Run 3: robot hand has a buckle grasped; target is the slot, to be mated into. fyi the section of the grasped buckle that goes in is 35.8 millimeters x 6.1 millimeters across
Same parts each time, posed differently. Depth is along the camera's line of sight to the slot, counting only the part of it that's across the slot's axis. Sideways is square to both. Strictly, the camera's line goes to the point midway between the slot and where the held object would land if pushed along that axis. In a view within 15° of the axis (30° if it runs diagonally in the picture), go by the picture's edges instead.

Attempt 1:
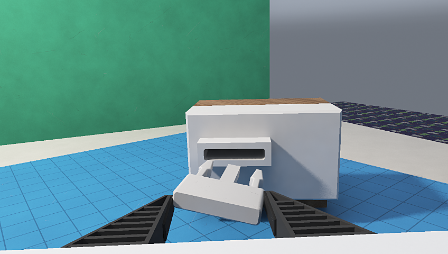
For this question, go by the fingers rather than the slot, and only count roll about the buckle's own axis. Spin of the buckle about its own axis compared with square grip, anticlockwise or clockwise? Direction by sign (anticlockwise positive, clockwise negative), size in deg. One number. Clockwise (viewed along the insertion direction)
-10
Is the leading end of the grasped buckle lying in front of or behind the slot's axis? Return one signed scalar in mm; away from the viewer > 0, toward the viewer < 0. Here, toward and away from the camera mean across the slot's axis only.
6.1
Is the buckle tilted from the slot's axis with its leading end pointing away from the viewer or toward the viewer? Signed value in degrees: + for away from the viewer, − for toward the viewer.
-1
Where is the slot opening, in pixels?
(234, 154)

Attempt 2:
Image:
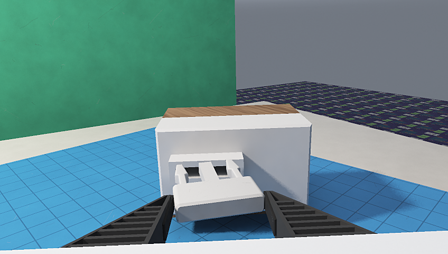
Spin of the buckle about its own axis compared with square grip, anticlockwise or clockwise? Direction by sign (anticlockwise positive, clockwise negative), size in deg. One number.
0
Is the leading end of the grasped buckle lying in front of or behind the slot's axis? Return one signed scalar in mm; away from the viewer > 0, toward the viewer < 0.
-5.6
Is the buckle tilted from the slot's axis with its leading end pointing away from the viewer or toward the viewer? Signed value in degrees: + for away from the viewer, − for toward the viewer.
1
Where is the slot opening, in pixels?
(206, 172)

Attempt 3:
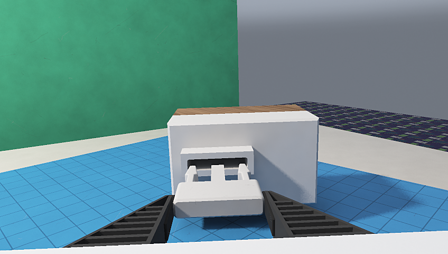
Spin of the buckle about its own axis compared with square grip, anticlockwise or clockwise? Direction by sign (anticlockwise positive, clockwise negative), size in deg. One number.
0
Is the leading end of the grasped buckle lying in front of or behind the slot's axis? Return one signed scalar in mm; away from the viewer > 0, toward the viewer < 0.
0.0
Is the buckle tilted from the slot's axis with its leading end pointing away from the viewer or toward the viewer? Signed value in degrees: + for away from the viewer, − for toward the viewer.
0
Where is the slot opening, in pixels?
(217, 164)

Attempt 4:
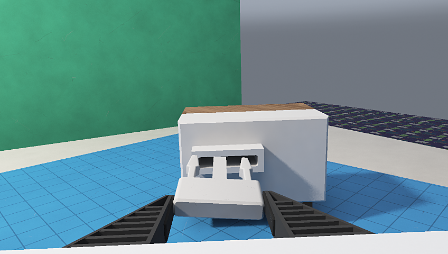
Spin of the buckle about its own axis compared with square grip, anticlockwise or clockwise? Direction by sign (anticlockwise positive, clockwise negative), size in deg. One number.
-5
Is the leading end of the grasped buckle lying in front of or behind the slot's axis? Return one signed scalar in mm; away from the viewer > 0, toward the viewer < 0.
-4.8
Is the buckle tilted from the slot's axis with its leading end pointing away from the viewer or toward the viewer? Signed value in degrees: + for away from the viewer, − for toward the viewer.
-7
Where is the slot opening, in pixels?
(228, 161)

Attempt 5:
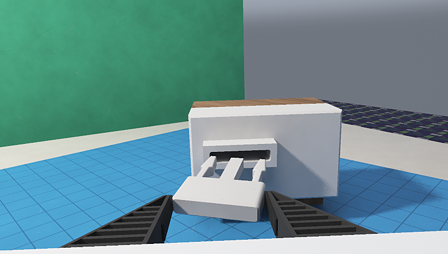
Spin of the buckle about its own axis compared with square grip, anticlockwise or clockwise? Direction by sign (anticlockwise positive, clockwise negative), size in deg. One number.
1
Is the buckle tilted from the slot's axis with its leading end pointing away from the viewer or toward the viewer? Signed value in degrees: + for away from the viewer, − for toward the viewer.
-3
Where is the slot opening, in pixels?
(240, 156)

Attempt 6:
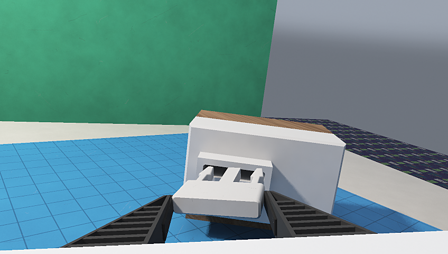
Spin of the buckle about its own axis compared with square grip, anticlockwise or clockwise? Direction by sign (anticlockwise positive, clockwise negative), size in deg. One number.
0
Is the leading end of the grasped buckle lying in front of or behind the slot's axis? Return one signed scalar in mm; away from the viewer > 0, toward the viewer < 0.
-2.5
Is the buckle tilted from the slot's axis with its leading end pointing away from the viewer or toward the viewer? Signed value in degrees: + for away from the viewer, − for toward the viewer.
1
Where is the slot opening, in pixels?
(233, 174)

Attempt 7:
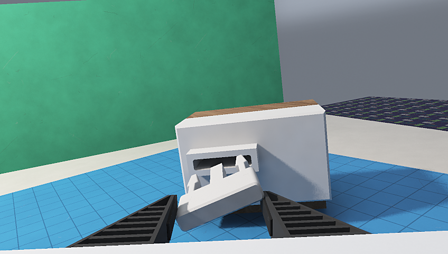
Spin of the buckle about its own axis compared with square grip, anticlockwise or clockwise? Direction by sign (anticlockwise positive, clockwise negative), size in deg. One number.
22
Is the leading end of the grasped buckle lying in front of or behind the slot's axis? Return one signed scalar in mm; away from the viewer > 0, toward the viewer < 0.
-0.3
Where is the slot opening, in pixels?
(221, 162)
